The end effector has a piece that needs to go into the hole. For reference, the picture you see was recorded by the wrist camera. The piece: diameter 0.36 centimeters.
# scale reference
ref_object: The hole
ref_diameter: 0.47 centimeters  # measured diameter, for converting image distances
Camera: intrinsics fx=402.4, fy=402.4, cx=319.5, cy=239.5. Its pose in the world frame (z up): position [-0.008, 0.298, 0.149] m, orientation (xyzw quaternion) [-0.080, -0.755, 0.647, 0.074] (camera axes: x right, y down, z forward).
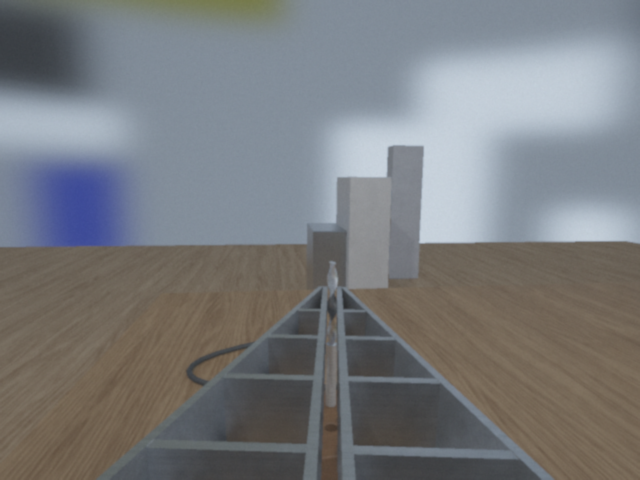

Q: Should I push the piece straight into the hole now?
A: Yes. It's lined up and straight, so slide it straight in.
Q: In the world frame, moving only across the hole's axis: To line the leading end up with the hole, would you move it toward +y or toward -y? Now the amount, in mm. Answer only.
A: -y, 0.4 mm
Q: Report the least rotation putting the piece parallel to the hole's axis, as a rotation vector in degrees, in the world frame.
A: [0, 0, 0]
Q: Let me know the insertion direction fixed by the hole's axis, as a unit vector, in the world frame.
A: [0.00, 0.00, -1.00]
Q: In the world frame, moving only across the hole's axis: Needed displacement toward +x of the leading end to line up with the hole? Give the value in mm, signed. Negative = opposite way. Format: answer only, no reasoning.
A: -0.3
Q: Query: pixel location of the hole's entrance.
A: (331, 426)
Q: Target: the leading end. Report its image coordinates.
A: (330, 405)
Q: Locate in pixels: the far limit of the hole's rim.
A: (331, 422)
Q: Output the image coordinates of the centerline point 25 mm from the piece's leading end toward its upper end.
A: (331, 335)
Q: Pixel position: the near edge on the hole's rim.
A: (331, 431)
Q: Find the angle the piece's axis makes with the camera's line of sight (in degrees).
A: 59°
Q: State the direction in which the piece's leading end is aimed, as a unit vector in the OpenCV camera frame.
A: [-0.01, 0.99, 0.15]
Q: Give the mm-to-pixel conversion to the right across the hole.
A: 2.9
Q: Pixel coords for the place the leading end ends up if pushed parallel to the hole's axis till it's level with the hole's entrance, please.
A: (330, 427)
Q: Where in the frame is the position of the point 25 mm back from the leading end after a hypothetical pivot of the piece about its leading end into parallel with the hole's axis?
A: (331, 335)
